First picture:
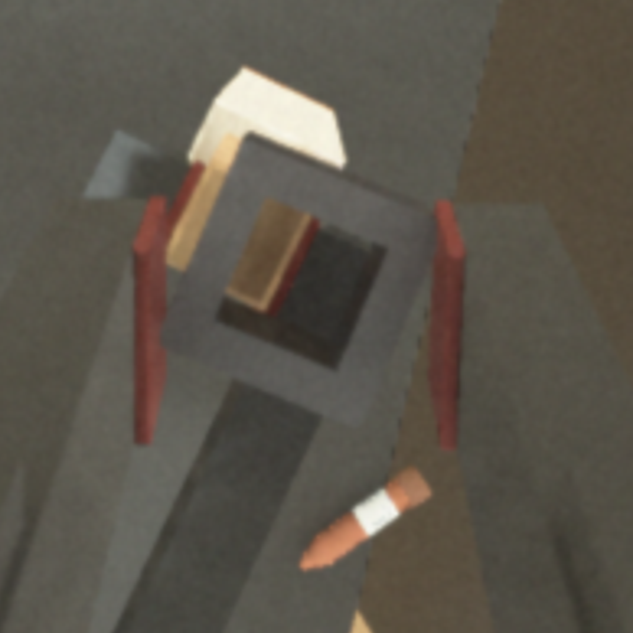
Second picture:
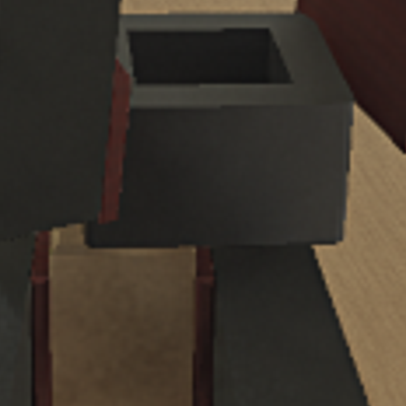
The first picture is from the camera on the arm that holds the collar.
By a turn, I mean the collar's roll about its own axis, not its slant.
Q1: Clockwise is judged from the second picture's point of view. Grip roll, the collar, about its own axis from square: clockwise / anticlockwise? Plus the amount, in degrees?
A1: Clockwise, 22°

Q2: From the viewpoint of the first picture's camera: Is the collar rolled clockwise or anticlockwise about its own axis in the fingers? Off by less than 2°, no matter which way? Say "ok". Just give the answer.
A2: Clockwise

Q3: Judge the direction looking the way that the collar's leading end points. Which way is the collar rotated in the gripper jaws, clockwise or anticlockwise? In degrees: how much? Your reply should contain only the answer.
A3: Clockwise, 22°

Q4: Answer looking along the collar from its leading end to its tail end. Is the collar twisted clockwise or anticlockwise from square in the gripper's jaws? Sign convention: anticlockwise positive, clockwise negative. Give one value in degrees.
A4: 22
